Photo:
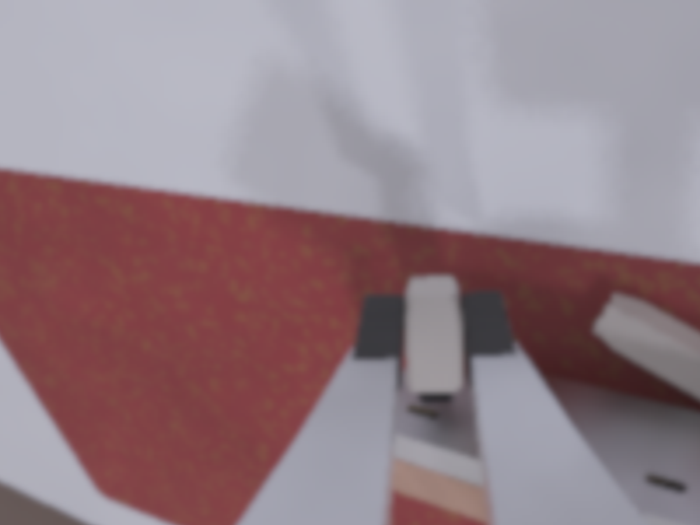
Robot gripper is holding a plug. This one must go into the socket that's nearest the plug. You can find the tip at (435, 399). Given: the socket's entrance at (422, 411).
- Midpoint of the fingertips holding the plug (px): (433, 307)
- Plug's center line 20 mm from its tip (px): (434, 342)
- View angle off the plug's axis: 37.7 degrees
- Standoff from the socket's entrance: 2.0 mm
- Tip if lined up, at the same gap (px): (421, 405)
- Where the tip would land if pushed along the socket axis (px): (436, 405)
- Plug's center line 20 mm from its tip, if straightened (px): (422, 336)
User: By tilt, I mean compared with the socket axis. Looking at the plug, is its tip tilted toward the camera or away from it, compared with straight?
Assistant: away
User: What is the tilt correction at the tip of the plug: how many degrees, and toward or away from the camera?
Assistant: 6.6° toward the camera
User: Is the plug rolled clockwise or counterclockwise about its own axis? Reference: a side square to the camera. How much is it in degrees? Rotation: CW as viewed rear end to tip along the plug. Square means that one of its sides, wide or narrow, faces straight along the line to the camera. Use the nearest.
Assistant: Unclear from this view: probably between 25.0 degrees clockwise and 6.0 degrees counterclockwise. I'd look again from closer, or from another side.
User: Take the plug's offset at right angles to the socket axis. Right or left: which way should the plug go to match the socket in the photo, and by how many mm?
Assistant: Left, 3.6 mm
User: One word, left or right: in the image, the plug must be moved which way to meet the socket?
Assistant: left
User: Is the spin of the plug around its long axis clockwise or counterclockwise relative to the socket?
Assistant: Counterclockwise
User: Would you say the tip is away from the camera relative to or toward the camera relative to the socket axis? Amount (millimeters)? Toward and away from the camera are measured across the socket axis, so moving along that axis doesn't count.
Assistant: 0.9 mm away
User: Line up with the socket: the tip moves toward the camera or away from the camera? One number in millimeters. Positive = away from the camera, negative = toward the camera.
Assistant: -0.9
